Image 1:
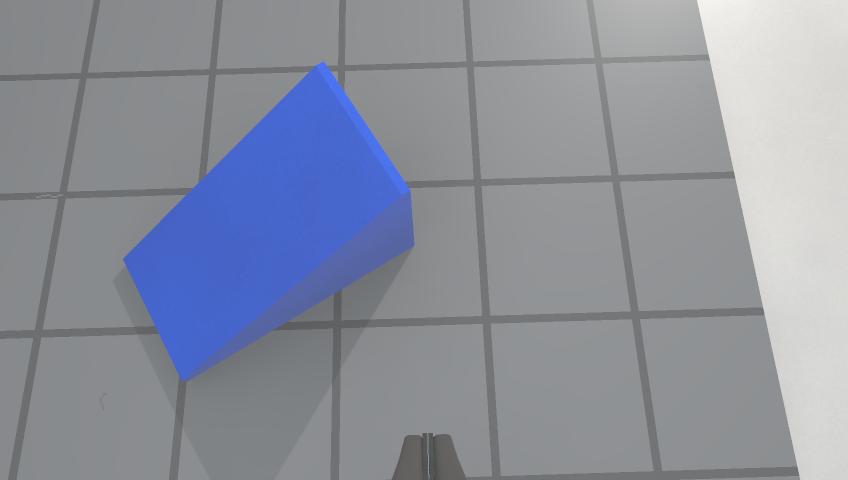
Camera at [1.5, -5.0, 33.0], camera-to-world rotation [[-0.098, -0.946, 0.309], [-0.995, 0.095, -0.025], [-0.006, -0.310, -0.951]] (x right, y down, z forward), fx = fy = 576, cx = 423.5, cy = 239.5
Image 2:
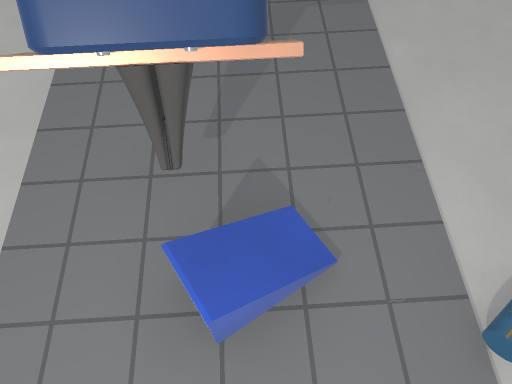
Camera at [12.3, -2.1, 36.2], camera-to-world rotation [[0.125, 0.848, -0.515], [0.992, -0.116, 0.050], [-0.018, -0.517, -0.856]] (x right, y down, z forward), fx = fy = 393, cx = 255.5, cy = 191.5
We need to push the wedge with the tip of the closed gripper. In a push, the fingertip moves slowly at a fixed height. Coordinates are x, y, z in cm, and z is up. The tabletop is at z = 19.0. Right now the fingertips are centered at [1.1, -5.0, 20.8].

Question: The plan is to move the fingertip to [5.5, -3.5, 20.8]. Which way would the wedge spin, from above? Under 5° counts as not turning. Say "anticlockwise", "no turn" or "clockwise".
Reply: anticlockwise

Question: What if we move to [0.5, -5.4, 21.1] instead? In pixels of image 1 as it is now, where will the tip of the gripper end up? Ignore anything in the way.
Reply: [448, 478]
